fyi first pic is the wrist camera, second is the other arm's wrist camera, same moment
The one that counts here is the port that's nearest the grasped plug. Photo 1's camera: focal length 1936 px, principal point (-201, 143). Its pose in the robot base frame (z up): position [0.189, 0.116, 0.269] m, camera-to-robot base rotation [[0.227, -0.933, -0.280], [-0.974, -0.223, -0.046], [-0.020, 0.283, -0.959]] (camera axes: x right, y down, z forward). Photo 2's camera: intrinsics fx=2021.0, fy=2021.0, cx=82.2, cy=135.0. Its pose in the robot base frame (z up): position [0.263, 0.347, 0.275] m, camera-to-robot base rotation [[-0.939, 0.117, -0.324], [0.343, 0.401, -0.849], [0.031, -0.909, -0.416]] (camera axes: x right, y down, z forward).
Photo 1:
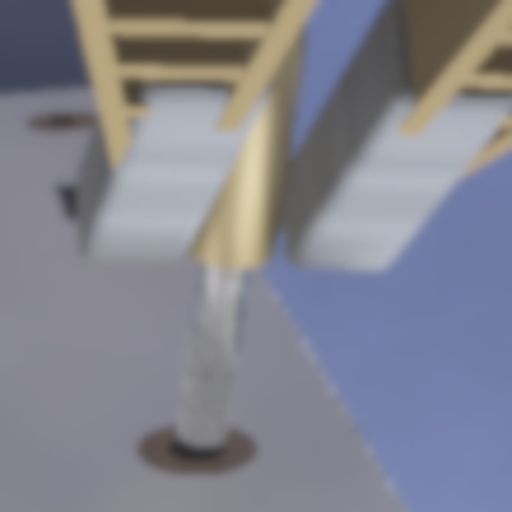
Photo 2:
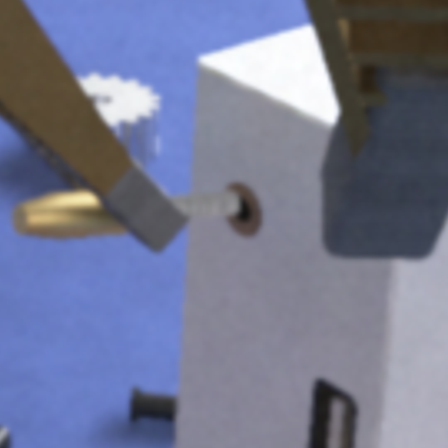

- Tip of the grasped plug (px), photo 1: (201, 439)
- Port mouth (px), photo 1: (196, 448)
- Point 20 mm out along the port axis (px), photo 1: (186, 219)
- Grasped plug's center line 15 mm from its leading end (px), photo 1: (222, 278)
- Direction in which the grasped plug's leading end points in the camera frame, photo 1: [-0.02, 0.90, 0.43]
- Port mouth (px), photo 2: (242, 209)
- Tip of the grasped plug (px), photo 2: (234, 202)
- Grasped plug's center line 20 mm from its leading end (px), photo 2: (137, 210)
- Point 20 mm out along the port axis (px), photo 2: (152, 241)
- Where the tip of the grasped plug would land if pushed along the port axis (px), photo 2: (242, 199)
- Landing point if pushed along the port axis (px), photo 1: (201, 458)
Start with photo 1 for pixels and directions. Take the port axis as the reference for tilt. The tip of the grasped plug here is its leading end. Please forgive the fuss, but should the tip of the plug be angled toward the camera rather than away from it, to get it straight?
Yes
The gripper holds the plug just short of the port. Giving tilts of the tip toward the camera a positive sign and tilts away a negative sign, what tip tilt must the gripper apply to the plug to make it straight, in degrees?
+8°
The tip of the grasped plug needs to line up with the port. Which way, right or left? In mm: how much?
0.4 mm left
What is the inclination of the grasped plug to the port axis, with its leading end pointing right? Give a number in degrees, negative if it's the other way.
-8
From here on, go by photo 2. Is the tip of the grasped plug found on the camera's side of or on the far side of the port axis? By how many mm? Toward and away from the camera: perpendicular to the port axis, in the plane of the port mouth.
0.9 mm to the camera's side
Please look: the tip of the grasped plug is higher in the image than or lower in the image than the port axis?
Higher
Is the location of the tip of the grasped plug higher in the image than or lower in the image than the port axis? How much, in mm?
1.5 mm higher
